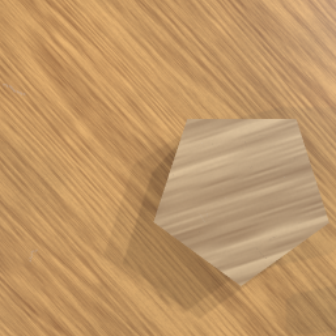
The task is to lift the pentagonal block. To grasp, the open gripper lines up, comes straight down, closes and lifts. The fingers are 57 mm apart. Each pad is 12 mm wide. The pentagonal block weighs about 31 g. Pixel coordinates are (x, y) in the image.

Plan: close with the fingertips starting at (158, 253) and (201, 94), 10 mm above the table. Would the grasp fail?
No.
